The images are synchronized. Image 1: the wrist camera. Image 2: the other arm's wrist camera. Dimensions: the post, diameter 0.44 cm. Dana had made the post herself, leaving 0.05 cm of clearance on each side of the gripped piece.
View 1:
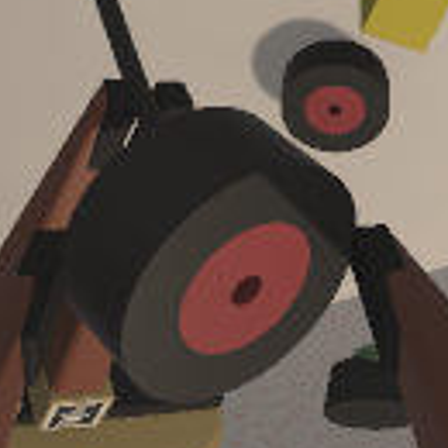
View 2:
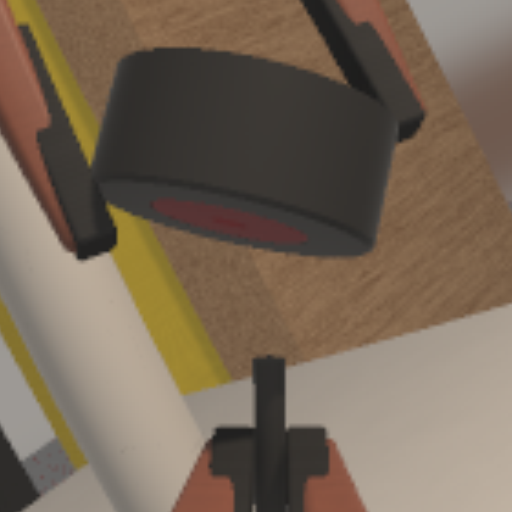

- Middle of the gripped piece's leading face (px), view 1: [176, 223]
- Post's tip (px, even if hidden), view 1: [165, 163]
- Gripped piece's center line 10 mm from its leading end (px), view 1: [214, 259]
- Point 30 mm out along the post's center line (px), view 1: [218, 305]
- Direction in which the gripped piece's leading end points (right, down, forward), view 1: [-0.58, -0.39, 0.71]
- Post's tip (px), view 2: [269, 359]
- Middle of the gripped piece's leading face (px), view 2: [229, 222]
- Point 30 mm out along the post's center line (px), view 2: [267, 142]
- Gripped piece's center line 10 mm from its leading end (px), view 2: [244, 155]
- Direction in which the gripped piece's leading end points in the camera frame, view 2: [-0.21, 0.96, -0.19]
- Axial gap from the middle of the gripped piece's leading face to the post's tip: 18 mm
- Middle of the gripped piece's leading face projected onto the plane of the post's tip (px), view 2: [230, 349]
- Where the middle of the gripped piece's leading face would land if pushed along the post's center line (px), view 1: [145, 138]
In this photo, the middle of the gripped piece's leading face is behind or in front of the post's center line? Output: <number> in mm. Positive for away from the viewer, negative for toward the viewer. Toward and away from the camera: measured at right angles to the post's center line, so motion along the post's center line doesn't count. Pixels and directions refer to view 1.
-8
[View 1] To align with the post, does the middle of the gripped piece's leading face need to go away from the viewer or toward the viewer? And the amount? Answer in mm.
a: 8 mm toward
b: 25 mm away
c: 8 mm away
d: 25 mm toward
c
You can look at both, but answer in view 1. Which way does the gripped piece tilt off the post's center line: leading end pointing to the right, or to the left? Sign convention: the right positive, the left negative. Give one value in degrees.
-19
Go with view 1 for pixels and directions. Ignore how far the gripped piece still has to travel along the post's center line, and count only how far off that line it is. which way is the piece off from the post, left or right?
left
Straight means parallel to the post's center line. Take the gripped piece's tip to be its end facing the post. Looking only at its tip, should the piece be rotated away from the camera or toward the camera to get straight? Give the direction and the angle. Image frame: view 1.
Toward the camera, 8°
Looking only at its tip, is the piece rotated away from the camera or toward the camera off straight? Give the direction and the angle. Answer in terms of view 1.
Away from the camera, 8°
